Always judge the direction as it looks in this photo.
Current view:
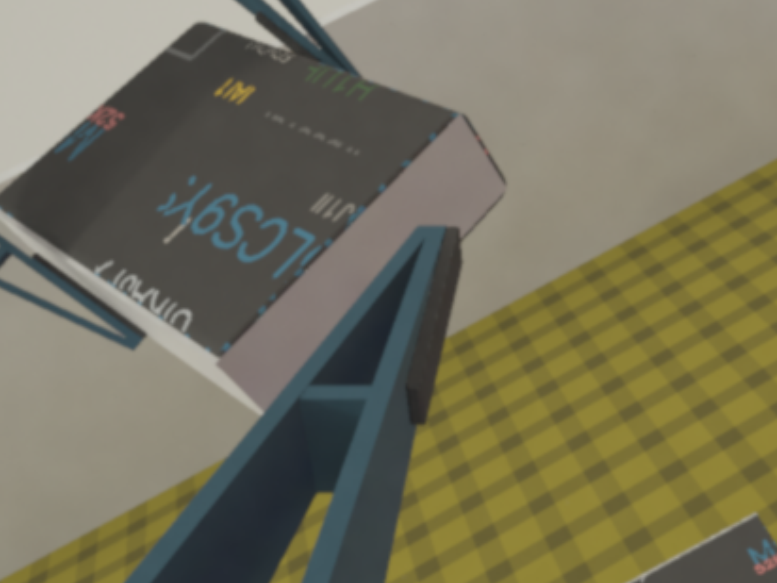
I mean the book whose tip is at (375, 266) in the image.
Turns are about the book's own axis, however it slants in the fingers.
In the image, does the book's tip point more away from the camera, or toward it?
toward
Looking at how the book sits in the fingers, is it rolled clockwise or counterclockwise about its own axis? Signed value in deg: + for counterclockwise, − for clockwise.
-6
